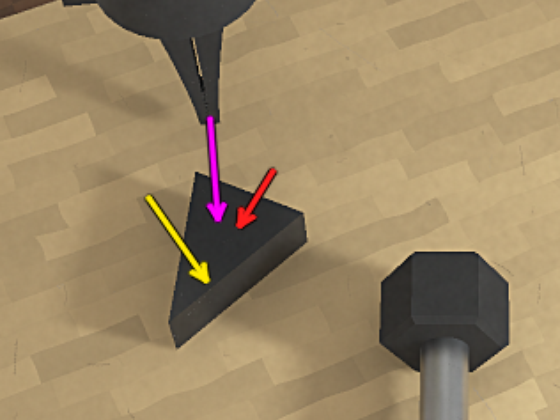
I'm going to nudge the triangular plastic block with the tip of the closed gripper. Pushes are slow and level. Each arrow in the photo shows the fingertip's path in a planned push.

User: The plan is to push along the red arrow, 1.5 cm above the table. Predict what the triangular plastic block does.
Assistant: It slides along with almost no turn.
